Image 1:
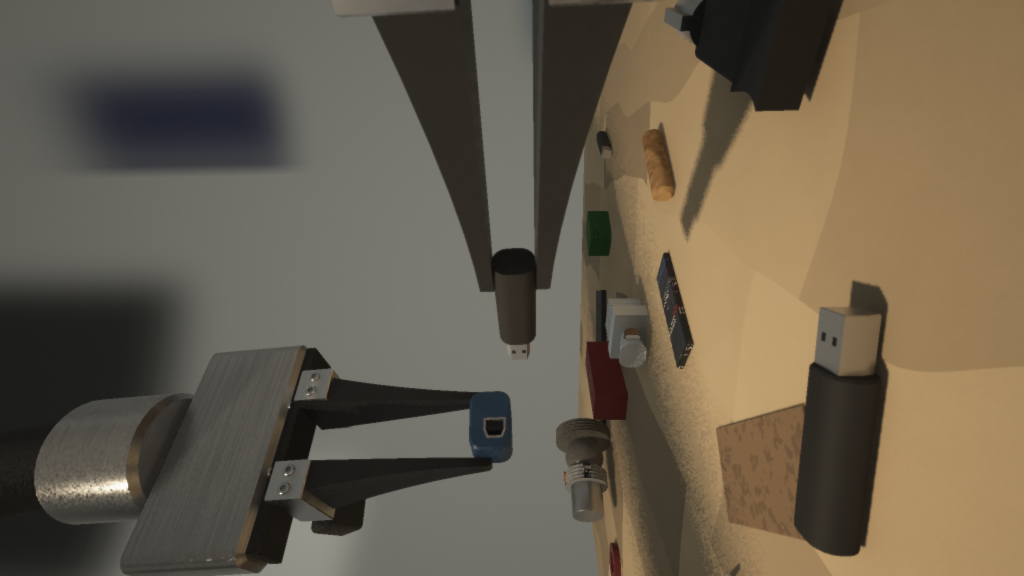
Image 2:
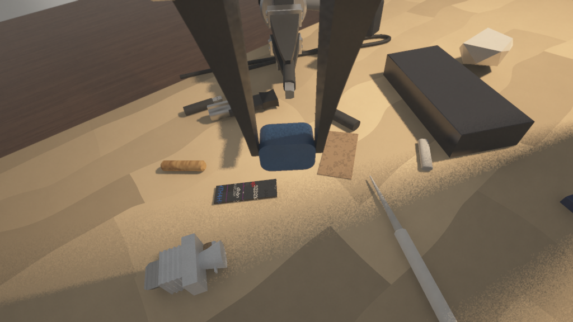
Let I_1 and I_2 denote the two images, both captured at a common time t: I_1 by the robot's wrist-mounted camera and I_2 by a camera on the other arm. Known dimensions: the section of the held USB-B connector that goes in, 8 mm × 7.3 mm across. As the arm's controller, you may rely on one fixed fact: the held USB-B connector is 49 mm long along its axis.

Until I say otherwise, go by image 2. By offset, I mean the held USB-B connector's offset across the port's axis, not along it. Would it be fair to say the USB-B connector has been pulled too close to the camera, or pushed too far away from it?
pushed
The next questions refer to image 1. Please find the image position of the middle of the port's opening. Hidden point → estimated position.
[494, 427]
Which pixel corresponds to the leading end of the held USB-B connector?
[519, 351]
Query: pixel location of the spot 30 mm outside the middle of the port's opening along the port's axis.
[489, 397]
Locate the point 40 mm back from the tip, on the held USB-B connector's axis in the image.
[514, 280]
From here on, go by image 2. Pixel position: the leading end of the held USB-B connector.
[289, 94]
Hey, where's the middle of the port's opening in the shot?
[294, 137]
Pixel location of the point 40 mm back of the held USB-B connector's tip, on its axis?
[288, 69]
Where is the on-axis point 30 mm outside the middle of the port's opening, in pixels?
[291, 107]
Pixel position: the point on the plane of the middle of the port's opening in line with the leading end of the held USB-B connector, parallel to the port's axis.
[294, 153]
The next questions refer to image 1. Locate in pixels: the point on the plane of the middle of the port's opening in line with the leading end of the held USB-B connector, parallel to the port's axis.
[522, 425]
